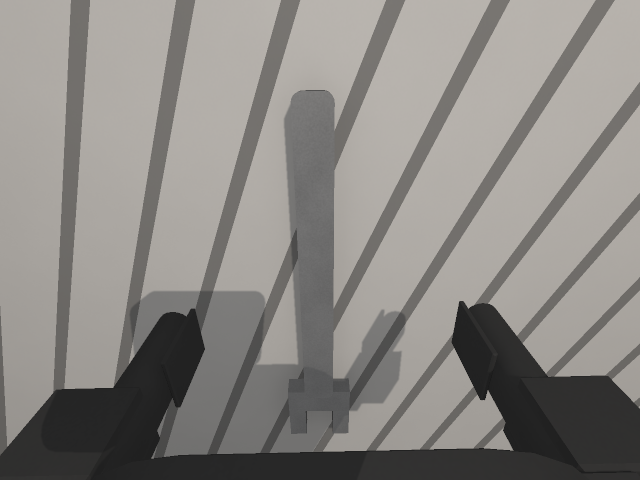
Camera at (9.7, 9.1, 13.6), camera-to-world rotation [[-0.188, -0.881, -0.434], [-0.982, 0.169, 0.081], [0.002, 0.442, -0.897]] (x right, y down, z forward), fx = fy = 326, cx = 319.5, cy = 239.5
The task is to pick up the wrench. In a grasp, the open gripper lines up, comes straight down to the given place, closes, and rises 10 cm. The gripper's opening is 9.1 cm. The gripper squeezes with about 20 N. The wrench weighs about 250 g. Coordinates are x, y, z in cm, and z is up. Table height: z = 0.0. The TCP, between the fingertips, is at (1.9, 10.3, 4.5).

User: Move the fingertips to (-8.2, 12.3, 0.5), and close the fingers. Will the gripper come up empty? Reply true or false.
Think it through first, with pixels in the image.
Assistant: Open fingertips: (248, 414) and (397, 411)
Their height above the table: 0.5 cm
Way in: clear.
The fingers overlap it by 0.5 cm from their tips.
Width at the pads: 3.4 cm
Once gripped, the pads press on it head-on.
Weight: about 250 g
Center of mass: (317, 316), 7.1 cm horizontally from the middle of where it's gripped
The pads can hold that.
Answer: false

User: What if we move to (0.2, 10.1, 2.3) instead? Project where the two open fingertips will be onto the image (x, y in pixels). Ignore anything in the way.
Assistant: (234, 322) and (441, 316)
